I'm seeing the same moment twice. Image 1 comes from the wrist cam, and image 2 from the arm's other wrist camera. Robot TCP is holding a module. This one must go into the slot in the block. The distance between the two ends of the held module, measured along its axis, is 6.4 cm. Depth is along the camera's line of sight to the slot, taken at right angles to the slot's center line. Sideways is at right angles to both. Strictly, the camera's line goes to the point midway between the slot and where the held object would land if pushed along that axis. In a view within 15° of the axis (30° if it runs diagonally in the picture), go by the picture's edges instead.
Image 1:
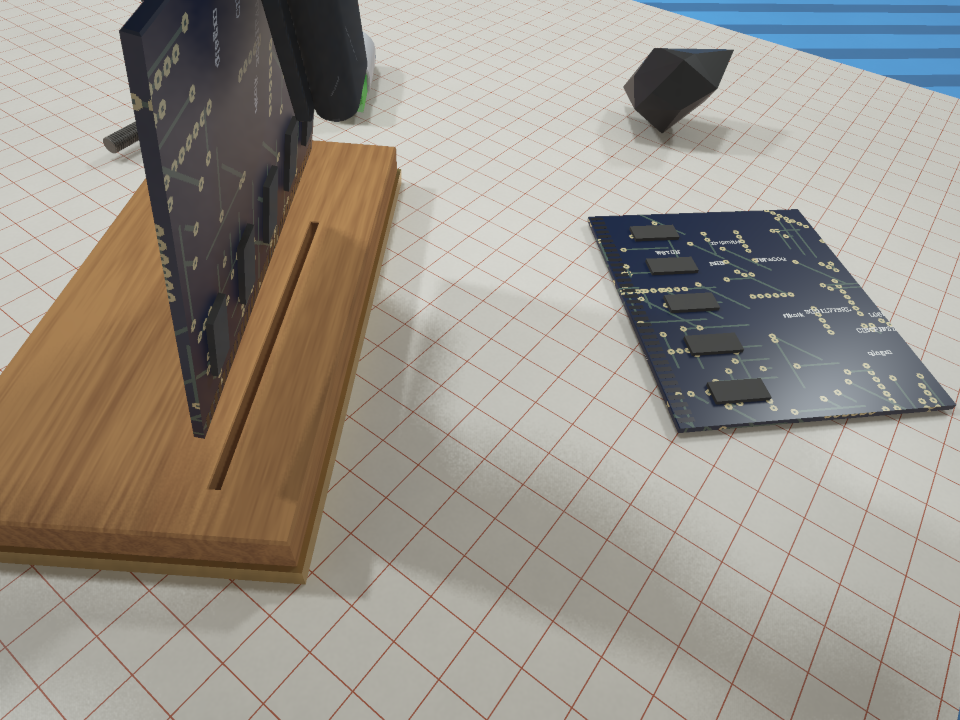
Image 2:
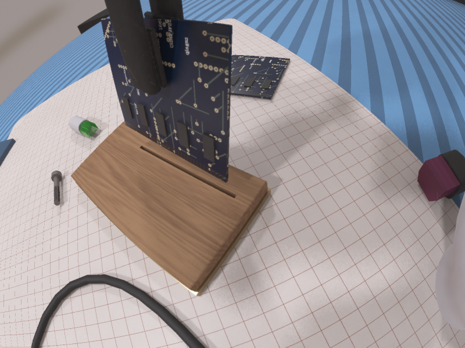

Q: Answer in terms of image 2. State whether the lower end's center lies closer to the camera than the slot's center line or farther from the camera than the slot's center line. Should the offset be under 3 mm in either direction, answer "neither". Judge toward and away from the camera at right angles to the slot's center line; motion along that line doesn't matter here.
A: neither
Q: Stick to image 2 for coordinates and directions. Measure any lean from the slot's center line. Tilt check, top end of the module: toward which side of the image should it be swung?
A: Left
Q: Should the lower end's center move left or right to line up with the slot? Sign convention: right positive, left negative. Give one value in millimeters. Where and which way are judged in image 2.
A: 0.6
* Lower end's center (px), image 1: [263, 267]
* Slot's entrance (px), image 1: [274, 329]
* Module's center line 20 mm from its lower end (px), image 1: [263, 183]
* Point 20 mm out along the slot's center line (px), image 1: [254, 250]
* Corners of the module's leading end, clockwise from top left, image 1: [302, 152], [310, 154], [208, 430], [197, 428]
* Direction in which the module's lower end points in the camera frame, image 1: [-0.26, 0.57, 0.78]
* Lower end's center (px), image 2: [167, 148]
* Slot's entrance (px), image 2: [179, 167]
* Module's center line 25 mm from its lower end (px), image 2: [159, 106]
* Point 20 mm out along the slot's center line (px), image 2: [166, 142]
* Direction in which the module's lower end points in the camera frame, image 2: [-0.02, 0.69, 0.72]
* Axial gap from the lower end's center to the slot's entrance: 14.7 mm
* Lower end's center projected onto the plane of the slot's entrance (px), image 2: [177, 166]
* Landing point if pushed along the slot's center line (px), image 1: [277, 323]
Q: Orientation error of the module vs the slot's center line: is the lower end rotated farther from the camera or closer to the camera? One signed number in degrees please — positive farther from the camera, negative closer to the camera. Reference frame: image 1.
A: 10
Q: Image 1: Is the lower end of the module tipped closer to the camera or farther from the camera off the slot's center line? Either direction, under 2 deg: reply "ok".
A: Farther
